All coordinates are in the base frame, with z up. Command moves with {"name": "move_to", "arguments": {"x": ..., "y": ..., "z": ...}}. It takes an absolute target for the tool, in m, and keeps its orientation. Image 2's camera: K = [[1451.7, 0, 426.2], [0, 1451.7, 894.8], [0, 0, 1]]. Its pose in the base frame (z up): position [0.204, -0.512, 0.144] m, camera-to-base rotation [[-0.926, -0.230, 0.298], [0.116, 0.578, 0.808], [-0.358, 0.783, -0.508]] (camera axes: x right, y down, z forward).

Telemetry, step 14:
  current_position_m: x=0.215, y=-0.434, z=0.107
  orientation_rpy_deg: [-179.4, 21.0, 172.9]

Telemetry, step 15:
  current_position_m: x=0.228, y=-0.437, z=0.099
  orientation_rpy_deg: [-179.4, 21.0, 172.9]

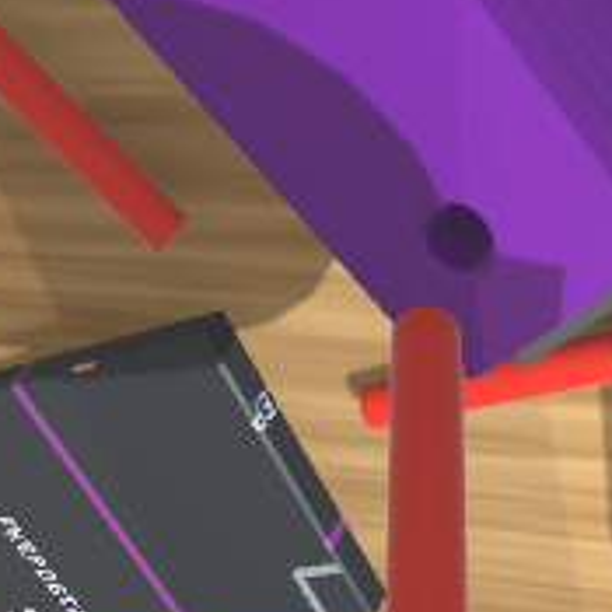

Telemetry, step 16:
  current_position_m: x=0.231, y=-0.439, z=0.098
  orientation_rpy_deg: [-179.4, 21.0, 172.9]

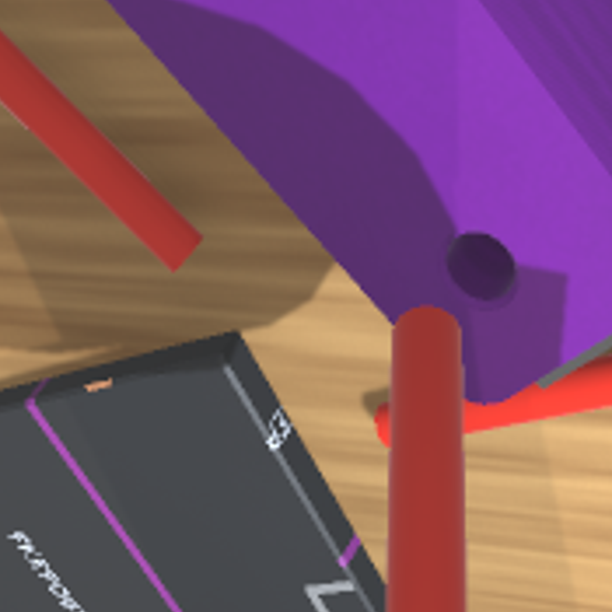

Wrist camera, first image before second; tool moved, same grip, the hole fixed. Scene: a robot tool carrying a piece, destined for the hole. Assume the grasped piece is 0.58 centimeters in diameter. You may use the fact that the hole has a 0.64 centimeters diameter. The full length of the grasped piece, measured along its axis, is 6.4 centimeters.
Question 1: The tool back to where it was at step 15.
{"name": "move_to", "arguments": {"x": 0.228, "y": -0.437, "z": 0.099}}
